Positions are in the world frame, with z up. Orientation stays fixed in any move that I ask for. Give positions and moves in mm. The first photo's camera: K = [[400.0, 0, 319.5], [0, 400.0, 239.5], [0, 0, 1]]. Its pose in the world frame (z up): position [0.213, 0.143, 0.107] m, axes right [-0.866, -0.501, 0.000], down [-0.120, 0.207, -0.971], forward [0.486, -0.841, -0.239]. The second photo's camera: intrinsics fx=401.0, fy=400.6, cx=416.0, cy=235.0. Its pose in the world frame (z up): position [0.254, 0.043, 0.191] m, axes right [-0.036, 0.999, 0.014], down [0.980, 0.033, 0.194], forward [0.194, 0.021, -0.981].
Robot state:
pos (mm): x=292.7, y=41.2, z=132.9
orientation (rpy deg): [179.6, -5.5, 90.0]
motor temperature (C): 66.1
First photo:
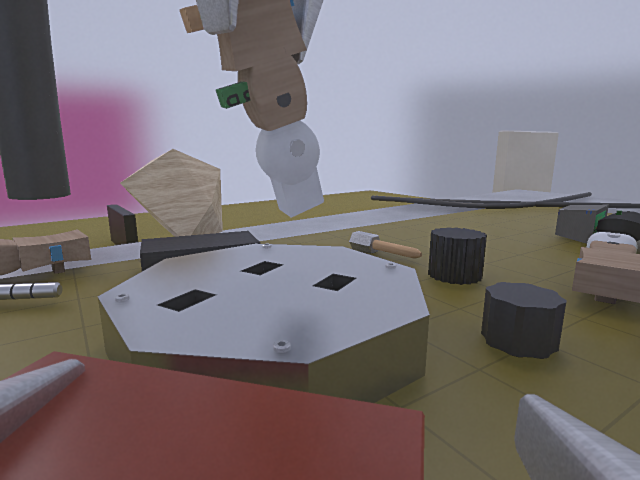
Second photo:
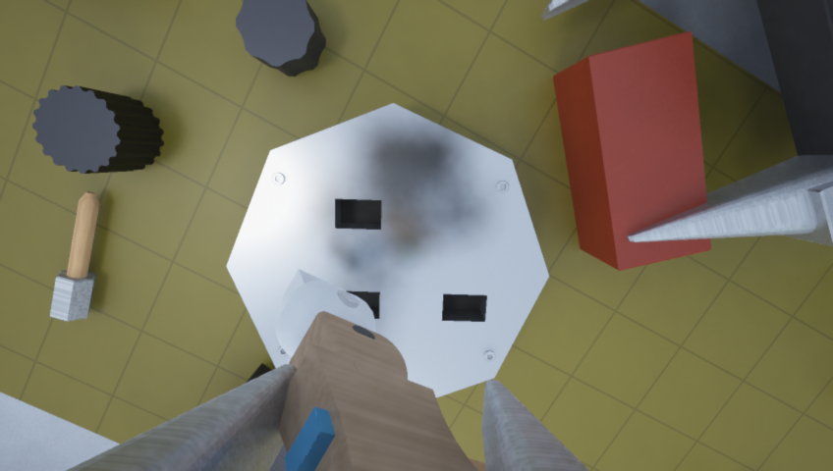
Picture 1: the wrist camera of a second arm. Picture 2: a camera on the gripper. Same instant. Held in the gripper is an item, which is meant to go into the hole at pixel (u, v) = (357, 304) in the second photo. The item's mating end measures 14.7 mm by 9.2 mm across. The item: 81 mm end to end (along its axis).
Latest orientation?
[179.6, -5.5, 90.0]
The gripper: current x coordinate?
292.7 mm
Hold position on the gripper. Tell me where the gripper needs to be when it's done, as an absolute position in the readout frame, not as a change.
x=292.7, y=41.2, z=132.9
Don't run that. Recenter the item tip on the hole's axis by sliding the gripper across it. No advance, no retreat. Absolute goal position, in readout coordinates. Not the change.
x=305.0, y=50.6, z=132.9
